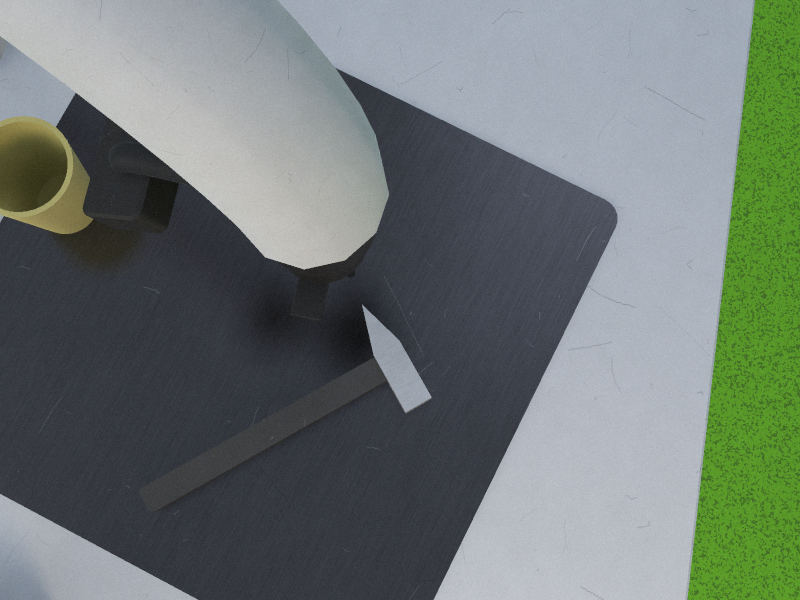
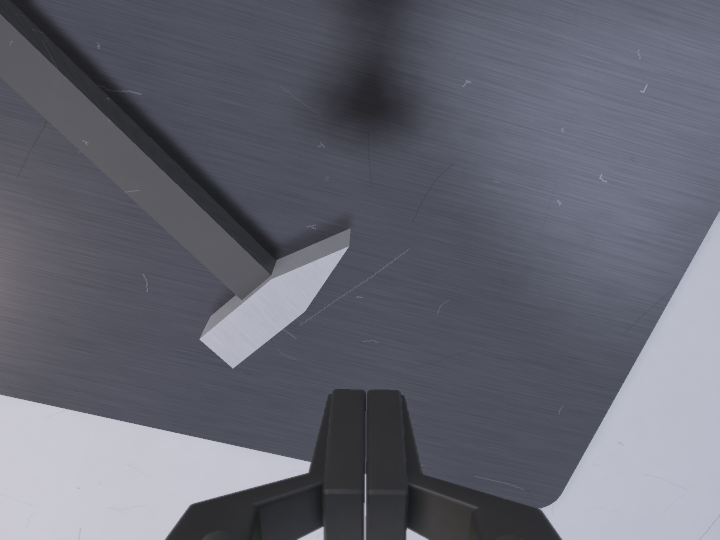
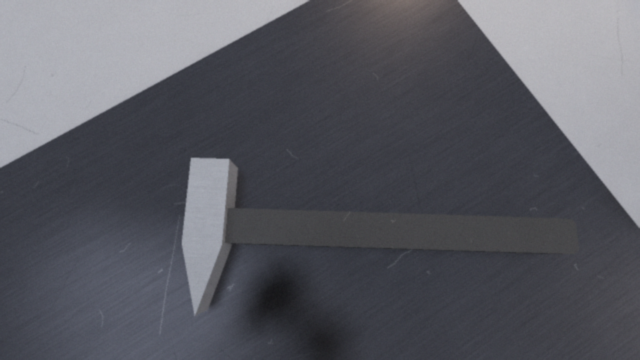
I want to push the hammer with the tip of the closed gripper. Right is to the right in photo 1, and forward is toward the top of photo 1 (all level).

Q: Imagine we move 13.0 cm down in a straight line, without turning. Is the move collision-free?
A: Yes.
